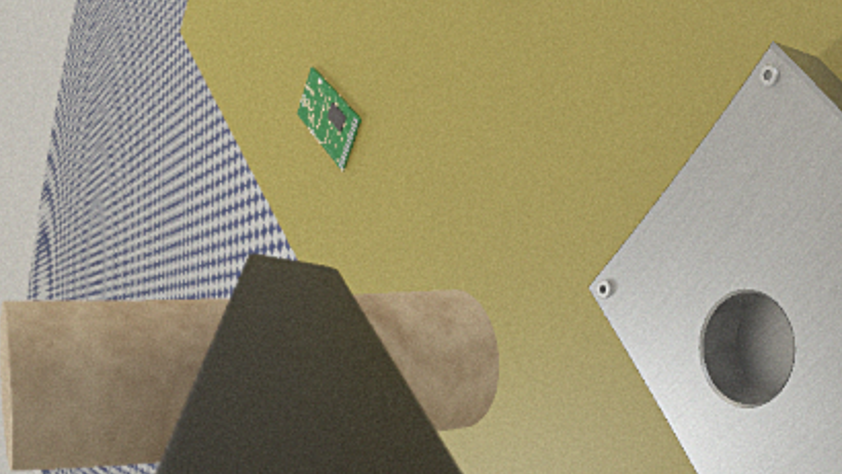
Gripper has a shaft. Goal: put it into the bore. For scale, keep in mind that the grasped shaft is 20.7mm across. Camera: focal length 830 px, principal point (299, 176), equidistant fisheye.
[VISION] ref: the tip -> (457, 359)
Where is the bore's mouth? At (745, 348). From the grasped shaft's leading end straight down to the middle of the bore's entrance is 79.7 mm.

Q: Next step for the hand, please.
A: Tilt the shaft's rear end 3° towards the camera, pivoting on its tip. Move the shaft 4.2 mm down in the image and 2.3 mm away from the camera. Then slide it straight in.
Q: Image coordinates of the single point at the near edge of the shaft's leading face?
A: (498, 354)
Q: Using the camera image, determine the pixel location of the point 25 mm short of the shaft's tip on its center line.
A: (302, 372)
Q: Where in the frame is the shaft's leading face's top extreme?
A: (450, 290)
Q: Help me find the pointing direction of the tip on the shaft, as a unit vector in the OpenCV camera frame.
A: [0.91, 0.03, 0.40]
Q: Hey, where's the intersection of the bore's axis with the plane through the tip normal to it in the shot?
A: (449, 387)
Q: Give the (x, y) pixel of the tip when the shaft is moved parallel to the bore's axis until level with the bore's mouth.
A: (752, 327)
